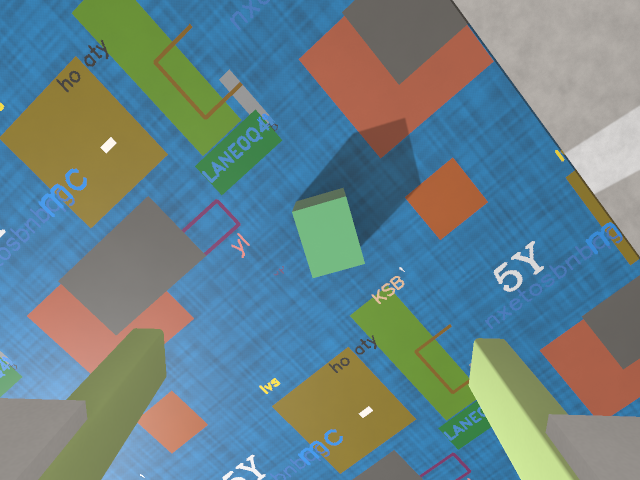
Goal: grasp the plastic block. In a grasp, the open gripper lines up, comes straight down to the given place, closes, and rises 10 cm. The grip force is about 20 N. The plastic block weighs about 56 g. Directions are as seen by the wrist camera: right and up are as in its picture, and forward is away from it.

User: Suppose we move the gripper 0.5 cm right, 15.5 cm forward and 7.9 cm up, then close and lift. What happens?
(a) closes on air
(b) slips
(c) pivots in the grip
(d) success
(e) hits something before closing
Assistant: b

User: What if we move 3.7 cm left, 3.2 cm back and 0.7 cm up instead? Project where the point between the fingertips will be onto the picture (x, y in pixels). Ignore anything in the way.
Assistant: [172, 362]

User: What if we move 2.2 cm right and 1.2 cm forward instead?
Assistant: [379, 348]

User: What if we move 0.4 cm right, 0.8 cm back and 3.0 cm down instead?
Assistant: [330, 460]

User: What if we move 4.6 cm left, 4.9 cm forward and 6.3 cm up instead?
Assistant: [213, 184]

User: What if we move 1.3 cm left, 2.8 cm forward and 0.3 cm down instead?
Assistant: [285, 346]

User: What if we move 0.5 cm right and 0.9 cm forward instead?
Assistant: [333, 350]

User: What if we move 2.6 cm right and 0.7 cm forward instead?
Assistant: [393, 352]
